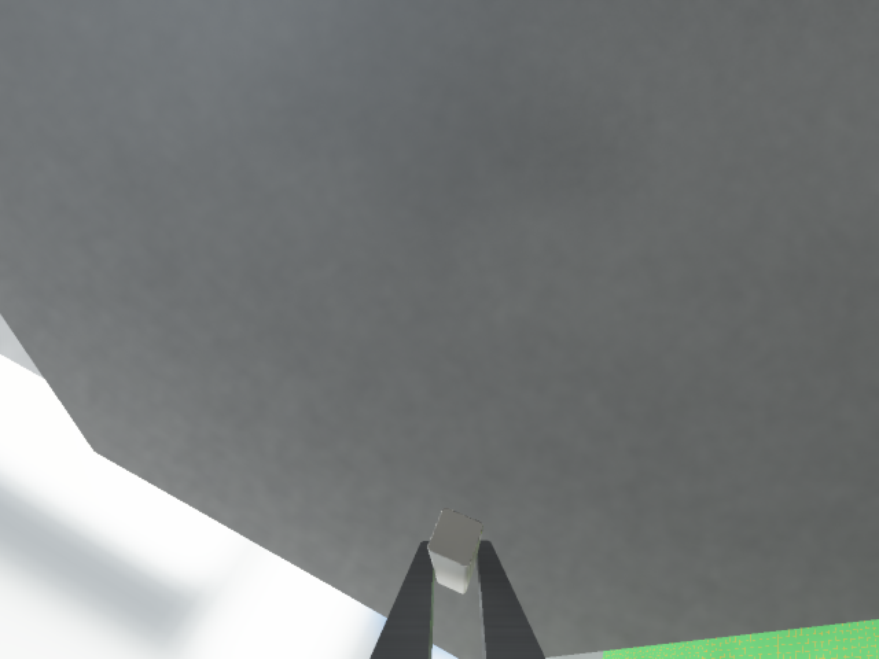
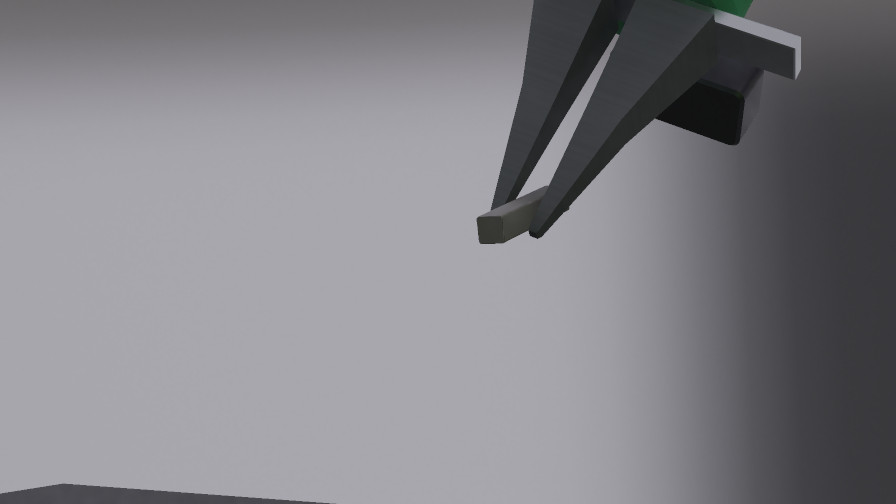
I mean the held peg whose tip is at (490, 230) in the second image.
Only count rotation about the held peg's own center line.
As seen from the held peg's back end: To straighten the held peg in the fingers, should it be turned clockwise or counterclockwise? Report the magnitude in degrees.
Counterclockwise, 23 degrees
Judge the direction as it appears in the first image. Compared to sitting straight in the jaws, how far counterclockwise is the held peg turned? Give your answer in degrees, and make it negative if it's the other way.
-23
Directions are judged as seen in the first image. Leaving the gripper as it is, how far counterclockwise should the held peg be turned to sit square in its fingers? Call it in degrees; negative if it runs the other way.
23
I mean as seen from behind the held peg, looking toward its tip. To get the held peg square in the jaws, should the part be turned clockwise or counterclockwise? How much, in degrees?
Counterclockwise, 23 degrees
